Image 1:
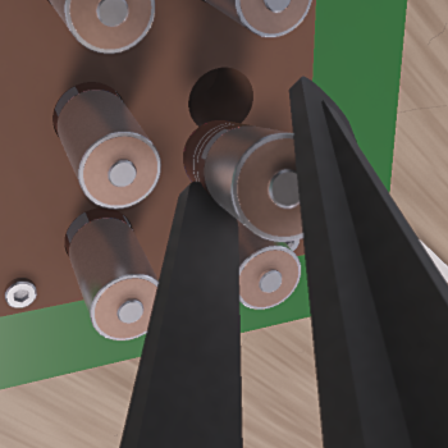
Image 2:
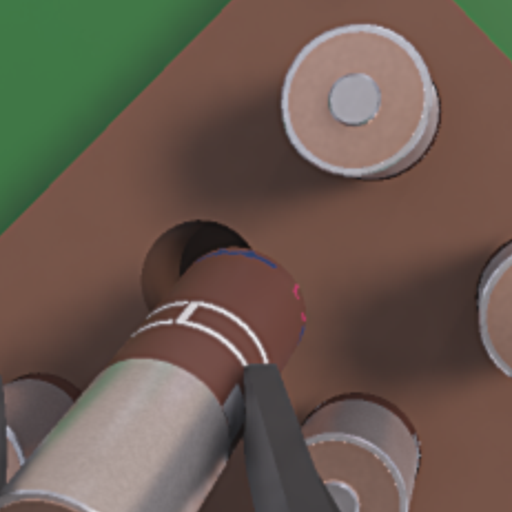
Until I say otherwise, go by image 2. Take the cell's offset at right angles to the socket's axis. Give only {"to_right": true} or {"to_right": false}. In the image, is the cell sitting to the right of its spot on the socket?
{"to_right": true}
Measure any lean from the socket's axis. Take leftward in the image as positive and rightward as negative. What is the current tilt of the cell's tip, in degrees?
-7.8°
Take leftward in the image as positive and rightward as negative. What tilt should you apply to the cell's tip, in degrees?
7.8°
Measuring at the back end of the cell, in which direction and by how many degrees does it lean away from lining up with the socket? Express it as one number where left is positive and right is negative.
+7.8°
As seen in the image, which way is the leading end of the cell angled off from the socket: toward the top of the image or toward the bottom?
top
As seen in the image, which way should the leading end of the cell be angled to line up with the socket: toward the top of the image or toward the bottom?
bottom
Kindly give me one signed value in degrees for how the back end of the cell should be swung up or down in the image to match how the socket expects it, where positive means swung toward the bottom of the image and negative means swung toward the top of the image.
-19.6°
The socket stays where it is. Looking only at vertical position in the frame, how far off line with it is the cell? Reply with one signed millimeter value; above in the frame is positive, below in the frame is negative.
-1.6 mm
